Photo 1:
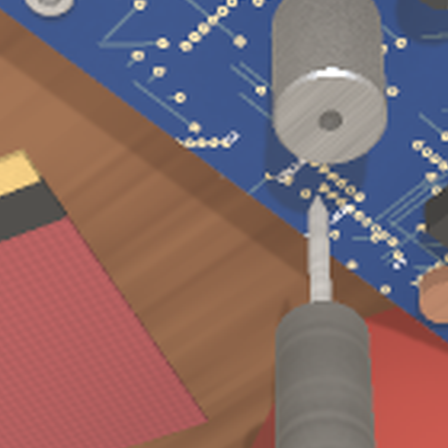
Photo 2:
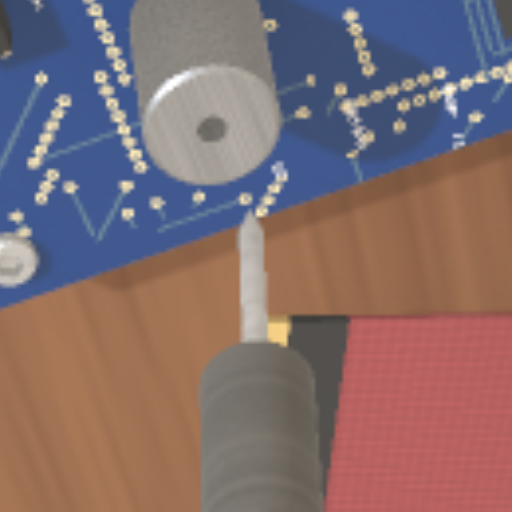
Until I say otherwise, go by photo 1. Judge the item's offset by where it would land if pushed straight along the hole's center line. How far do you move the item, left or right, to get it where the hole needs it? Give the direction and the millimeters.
1 mm right
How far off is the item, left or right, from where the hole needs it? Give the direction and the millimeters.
1 mm left
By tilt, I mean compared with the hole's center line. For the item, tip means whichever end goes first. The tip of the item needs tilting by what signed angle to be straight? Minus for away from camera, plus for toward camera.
+5°
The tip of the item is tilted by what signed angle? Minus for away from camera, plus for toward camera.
-5°
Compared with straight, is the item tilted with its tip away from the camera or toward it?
It's tilted with its tip away from the camera.
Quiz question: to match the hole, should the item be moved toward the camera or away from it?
Toward it
